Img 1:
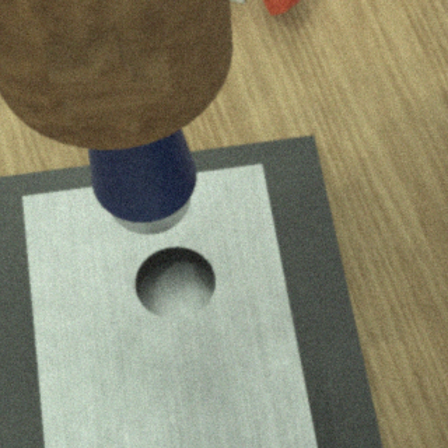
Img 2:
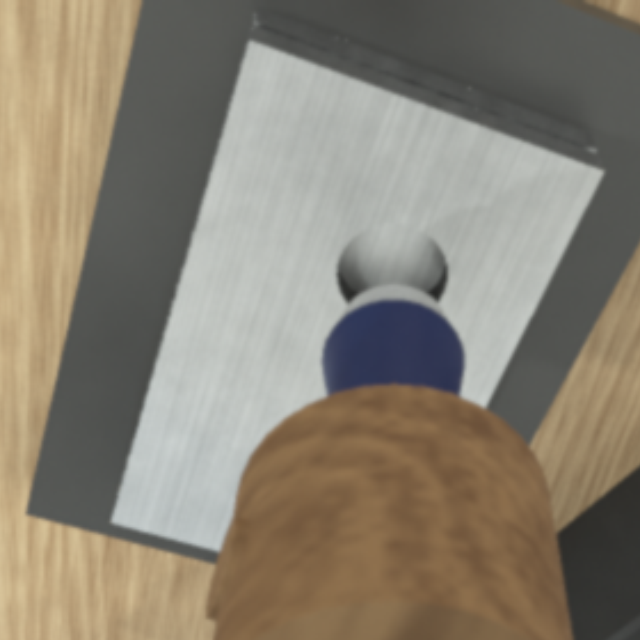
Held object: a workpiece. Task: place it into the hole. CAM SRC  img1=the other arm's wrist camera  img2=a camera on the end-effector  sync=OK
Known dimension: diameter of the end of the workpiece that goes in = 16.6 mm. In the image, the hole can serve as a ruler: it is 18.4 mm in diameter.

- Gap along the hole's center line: 27.0 mm
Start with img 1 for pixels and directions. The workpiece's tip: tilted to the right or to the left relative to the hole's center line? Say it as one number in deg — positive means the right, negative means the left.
1
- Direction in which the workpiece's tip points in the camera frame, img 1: [-0.01, 0.33, 0.94]
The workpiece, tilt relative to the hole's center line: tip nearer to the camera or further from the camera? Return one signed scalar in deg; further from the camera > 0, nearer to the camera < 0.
0
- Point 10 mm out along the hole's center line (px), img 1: (171, 261)
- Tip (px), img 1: (150, 200)
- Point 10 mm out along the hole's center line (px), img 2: (393, 306)
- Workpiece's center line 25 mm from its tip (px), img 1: (130, 121)
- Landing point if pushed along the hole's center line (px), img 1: (164, 264)
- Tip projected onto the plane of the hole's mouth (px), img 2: (391, 246)
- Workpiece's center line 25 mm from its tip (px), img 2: (393, 432)
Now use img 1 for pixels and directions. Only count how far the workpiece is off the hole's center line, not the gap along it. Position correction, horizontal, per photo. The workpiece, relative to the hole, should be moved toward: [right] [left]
Right
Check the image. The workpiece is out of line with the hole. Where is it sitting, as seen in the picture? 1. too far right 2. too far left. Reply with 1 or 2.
2
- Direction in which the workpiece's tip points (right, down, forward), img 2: [0.00, -0.65, 0.76]
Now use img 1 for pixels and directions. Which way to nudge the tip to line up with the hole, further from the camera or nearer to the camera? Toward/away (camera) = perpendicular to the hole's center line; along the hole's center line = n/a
Nearer
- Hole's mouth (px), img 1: (175, 282)
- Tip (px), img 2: (393, 333)
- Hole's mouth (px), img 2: (392, 275)
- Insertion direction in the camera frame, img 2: [-0.01, -0.65, 0.76]
